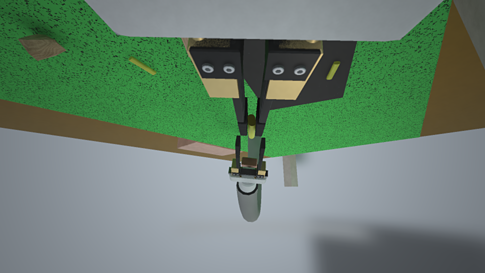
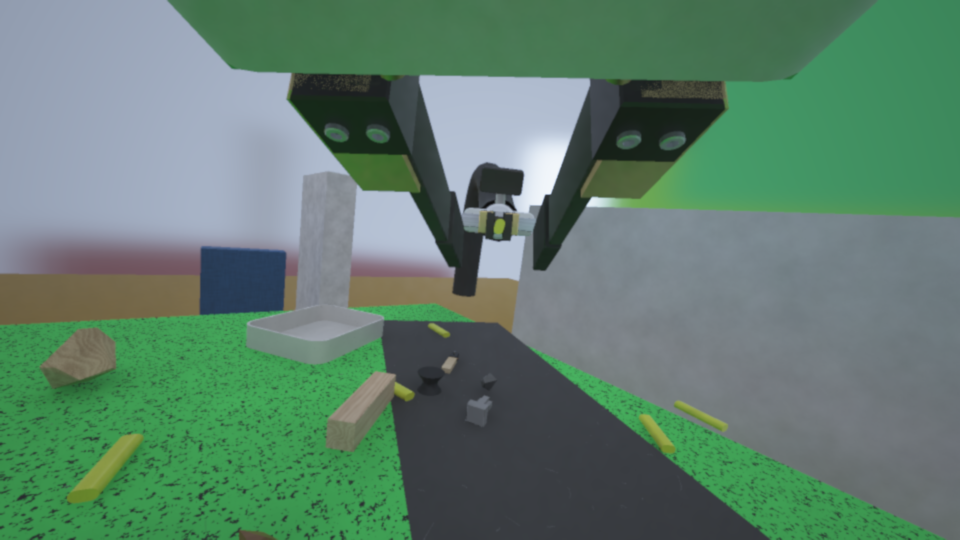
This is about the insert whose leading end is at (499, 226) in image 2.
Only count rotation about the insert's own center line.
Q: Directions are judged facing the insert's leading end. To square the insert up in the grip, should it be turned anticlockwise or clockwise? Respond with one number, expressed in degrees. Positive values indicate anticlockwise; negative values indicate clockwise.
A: +12
